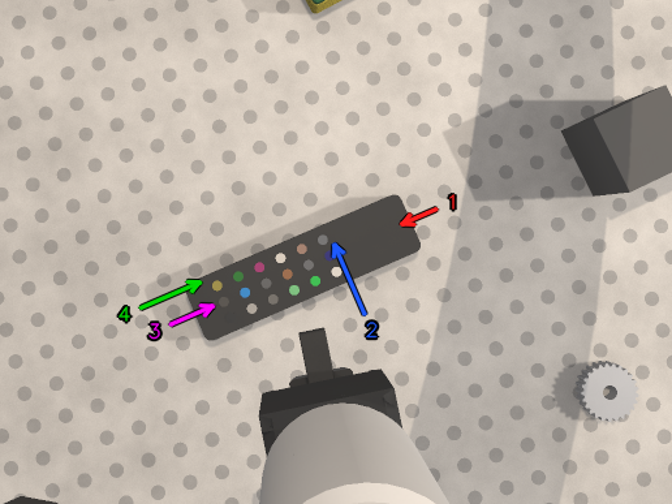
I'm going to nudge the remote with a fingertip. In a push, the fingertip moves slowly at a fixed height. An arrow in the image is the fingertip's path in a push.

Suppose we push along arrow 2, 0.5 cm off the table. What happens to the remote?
It slides, and turns counterclockwise by about 25° (seen from above).
